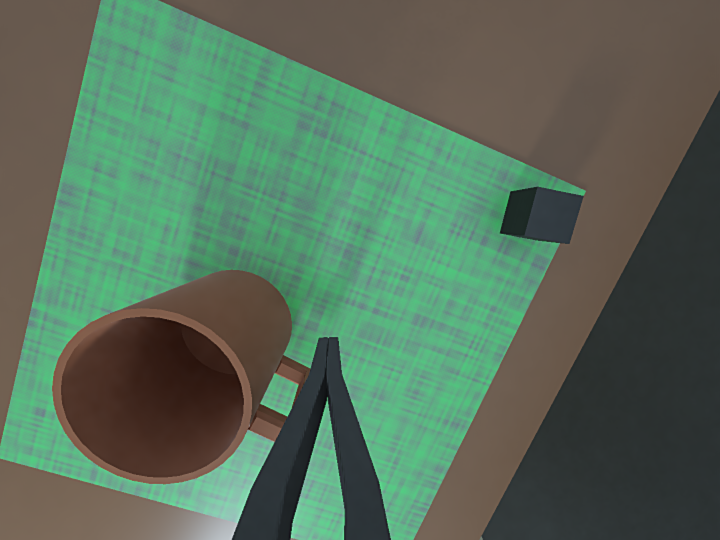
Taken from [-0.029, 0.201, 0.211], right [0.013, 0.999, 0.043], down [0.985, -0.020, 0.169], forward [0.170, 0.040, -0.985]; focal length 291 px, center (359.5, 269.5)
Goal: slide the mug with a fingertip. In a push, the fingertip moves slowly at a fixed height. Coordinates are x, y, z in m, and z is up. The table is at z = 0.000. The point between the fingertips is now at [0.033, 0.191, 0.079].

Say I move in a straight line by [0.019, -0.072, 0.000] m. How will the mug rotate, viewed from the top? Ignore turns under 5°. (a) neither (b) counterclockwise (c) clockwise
a

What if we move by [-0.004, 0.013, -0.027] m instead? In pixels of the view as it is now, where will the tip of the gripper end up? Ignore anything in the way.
[355, 321]

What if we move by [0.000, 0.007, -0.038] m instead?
[344, 322]

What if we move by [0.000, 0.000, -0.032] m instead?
[332, 326]

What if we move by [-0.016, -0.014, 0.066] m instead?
[252, 408]

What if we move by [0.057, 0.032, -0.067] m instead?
[380, 380]

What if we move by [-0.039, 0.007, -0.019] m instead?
[343, 264]

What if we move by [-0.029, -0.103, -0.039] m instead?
[153, 279]

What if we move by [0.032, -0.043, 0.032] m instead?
[214, 469]
